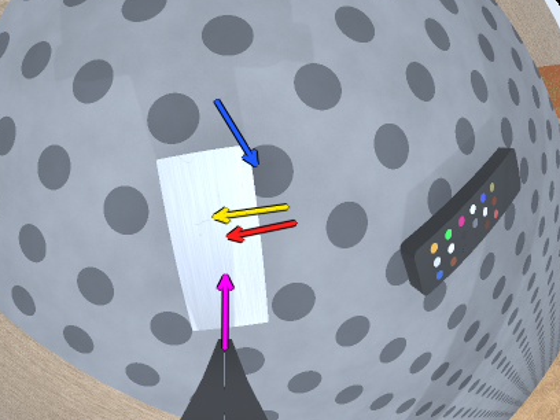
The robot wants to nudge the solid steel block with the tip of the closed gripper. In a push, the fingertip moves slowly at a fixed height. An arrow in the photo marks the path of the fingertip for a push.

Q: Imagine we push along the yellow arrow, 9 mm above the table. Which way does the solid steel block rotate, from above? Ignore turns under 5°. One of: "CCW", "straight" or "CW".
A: CCW
